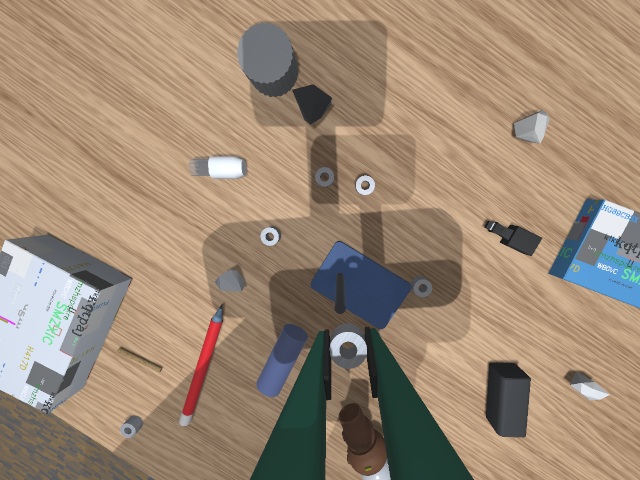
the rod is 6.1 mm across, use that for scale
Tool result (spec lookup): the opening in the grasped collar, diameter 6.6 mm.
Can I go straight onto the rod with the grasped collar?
Not yet. Swing the grasped collar's tail end 6° farther from the camera, pivoting on its leading end. Move the grasped collar 3.1 mm left and 3.0 mm farther from the camera. Then slide it straight on.
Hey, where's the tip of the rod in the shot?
[340, 308]
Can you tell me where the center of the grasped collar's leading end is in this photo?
[347, 340]
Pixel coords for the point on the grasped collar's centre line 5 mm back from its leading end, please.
[348, 345]
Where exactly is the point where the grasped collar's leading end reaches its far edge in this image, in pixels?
[348, 357]
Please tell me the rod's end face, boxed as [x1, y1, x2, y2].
[334, 303, 345, 314]
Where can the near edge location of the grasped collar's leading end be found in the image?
[347, 323]
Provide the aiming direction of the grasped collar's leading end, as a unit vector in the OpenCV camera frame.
[0.05, -0.03, 1.00]
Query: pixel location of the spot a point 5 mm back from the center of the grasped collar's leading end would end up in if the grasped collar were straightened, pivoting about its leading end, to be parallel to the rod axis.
[348, 346]
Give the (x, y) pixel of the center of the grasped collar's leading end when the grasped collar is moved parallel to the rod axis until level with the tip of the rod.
[345, 303]
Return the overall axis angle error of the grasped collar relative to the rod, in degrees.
6
